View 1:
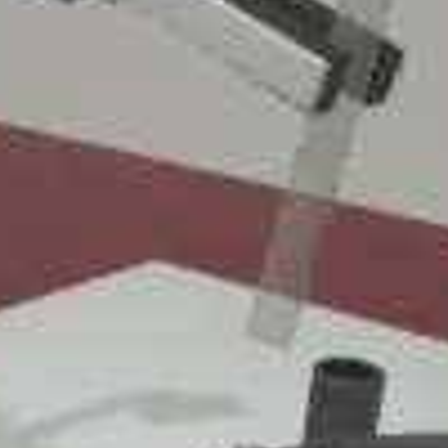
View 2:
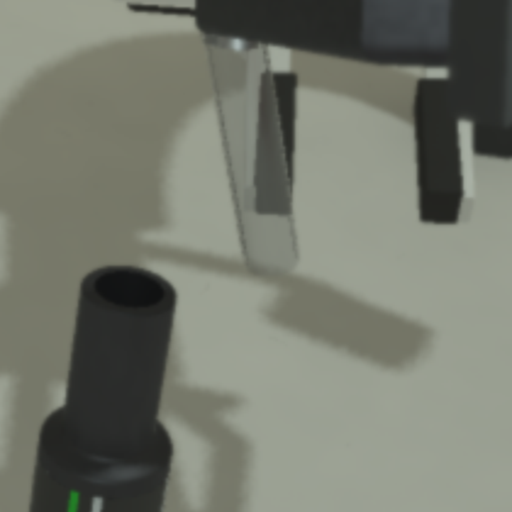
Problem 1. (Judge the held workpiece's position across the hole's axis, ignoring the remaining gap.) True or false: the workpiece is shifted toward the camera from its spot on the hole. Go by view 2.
False

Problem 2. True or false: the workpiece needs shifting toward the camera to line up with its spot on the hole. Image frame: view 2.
True

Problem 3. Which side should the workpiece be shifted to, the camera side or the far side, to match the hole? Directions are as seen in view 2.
The camera side, 4.1 mm.

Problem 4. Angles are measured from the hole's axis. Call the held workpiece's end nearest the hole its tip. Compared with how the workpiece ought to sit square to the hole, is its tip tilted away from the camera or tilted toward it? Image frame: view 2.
Away from the camera

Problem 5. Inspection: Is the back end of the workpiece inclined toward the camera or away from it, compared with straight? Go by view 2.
The back end is inclined 11.9° toward the camera.

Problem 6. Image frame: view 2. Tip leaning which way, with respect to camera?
Away from the camera.

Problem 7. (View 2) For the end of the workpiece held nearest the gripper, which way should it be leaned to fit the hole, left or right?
right

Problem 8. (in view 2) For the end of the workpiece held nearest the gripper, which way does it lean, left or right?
left

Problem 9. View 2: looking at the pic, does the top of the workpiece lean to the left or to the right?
left

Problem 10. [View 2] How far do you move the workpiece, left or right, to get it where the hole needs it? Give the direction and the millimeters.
25.2 mm left

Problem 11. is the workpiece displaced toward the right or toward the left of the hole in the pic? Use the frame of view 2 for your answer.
toward the right

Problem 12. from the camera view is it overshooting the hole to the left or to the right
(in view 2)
to the right
